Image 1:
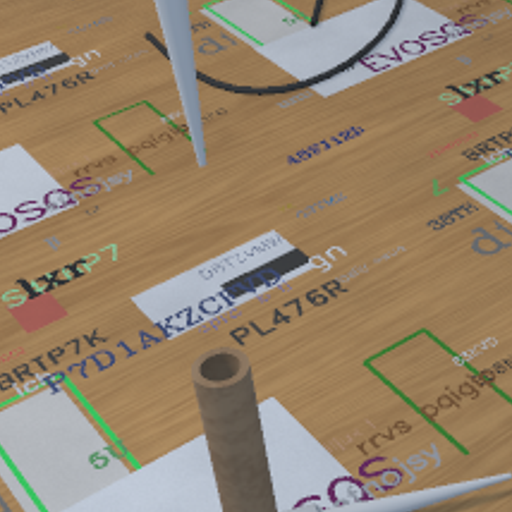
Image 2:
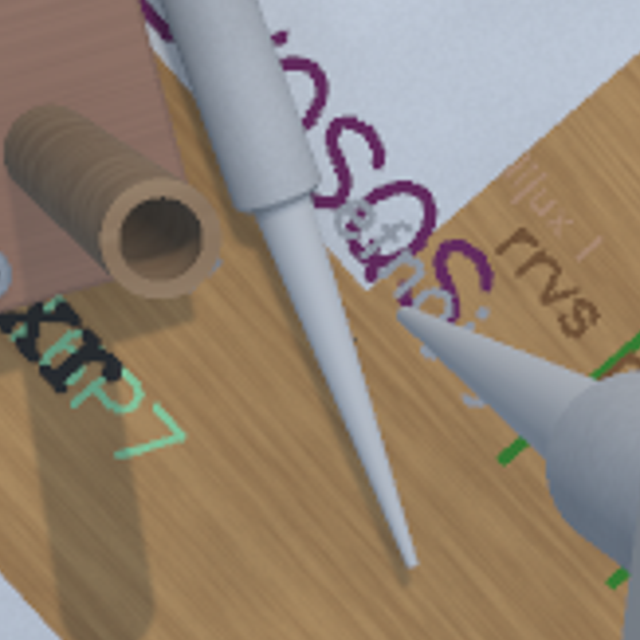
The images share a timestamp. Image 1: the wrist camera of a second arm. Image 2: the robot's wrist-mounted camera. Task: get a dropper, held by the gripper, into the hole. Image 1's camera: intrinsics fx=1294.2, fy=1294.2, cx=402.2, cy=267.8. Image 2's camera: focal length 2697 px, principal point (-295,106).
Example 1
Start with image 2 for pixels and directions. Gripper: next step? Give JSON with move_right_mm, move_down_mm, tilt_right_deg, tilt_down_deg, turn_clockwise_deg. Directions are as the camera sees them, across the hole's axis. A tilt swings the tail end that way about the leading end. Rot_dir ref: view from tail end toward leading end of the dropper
{"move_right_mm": -12.3, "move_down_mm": -0.3, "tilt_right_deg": 0, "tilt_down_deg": 0, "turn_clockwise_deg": 0}
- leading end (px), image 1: (202,164)
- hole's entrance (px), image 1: (220,367)
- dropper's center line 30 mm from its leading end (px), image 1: (174,17)
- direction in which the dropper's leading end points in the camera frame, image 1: [0.06, 0.78, 0.62]
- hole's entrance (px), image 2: (160,239)
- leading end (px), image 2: (405,315)
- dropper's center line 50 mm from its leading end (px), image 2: (630,457)
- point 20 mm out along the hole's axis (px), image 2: (203,273)
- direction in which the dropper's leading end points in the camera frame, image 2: [-0.02, -0.10, 0.99]
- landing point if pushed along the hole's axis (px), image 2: (290,242)
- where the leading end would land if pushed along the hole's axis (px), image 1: (233,325)
